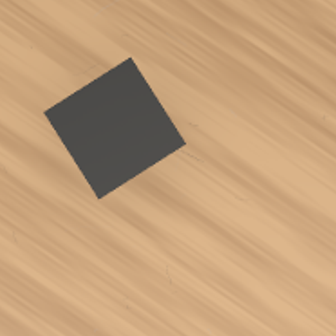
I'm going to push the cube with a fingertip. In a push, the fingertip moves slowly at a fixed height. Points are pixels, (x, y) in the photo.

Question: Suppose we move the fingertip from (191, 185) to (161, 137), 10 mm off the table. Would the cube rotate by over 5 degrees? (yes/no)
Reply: yes
